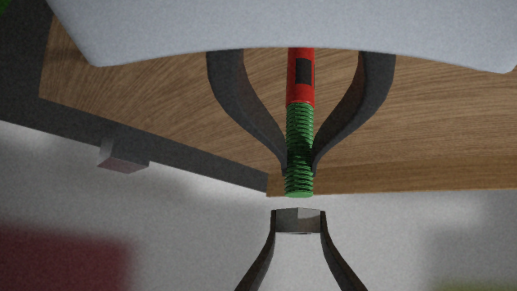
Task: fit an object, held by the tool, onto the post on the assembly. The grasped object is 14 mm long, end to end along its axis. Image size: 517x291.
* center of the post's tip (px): (298, 195)
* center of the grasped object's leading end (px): (298, 211)
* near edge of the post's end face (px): (298, 193)
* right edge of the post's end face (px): (312, 196)
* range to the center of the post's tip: 15.0 cm
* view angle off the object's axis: 82°
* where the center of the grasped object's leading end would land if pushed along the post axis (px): (298, 202)

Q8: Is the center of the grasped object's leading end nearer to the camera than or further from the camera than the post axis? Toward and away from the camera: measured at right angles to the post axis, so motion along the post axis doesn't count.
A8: further

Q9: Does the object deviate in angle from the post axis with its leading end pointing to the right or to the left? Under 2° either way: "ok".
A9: ok
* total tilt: 1°
